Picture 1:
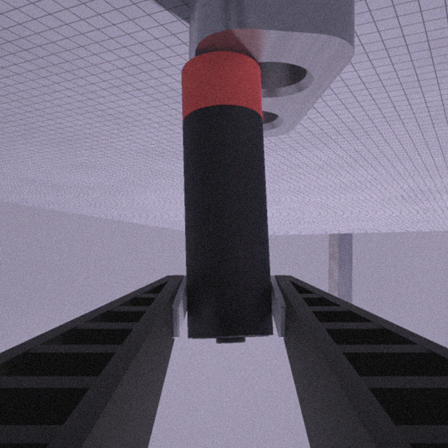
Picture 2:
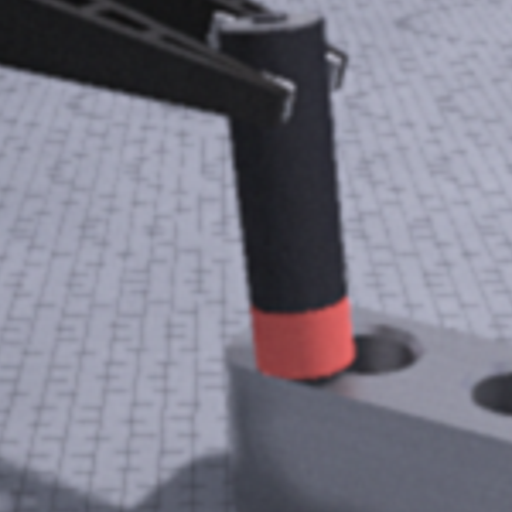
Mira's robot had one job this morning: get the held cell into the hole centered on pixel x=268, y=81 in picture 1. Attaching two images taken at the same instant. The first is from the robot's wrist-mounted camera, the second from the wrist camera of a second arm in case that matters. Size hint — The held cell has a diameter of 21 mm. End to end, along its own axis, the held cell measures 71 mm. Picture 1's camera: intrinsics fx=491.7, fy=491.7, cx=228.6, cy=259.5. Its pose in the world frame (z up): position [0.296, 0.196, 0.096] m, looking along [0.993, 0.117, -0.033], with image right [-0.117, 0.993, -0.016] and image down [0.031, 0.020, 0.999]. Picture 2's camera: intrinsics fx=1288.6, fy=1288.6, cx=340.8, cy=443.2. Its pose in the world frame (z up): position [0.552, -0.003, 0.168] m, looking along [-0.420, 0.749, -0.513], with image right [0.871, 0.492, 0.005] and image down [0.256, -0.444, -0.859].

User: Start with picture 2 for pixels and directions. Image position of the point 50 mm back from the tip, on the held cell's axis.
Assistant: [280, 126]
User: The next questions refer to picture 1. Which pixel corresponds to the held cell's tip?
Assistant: [220, 72]
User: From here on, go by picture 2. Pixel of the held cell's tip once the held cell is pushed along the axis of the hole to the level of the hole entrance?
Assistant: [304, 366]
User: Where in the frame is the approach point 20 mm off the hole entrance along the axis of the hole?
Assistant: [367, 264]
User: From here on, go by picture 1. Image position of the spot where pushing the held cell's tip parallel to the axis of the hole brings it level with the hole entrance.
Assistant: [220, 67]
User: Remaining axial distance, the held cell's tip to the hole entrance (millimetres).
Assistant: 1.4 mm
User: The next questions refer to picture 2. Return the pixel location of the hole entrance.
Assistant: [366, 348]
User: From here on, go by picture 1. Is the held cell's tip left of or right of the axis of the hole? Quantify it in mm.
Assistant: left, 13.1 mm
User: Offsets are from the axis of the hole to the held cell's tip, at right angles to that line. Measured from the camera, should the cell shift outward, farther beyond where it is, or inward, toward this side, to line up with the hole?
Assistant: Outward
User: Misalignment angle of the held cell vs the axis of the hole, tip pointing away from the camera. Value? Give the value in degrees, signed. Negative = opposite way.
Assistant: 7
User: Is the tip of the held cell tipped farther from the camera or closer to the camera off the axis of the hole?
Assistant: farther
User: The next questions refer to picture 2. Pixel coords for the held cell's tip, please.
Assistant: [304, 360]
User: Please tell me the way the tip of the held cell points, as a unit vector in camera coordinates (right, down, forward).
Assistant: [0.08, 0.90, 0.43]
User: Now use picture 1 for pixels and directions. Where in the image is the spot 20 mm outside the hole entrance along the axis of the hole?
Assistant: [267, 150]
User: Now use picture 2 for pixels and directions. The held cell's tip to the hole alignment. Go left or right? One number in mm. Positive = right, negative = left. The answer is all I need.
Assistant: 13.4
